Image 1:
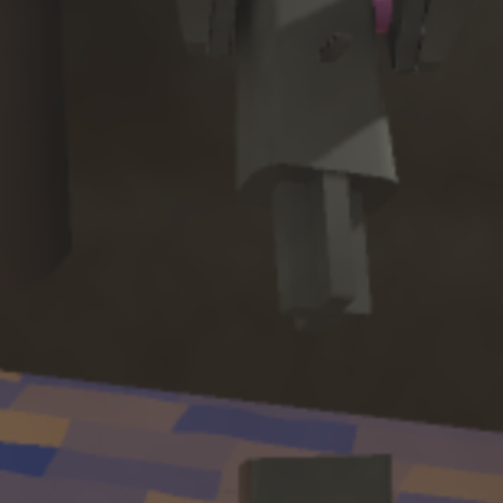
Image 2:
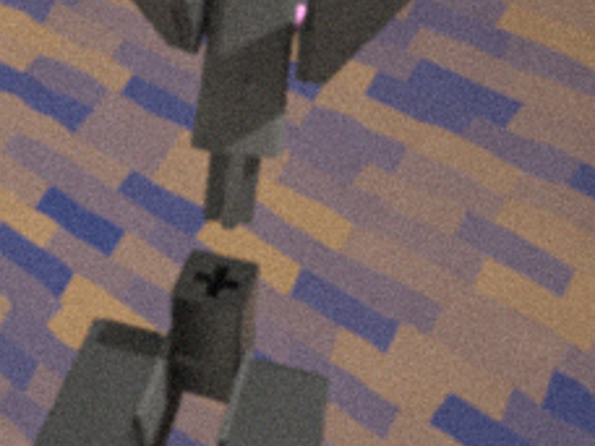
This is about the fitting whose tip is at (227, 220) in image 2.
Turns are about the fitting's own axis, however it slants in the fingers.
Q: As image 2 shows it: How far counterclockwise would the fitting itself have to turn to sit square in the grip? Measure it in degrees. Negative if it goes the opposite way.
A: -16
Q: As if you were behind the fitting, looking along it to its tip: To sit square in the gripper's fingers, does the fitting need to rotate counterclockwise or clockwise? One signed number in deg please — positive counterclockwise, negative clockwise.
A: -16
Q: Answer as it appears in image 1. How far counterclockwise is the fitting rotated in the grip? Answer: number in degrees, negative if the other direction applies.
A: -16
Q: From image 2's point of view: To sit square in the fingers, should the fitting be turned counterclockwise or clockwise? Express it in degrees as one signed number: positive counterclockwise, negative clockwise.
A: -16
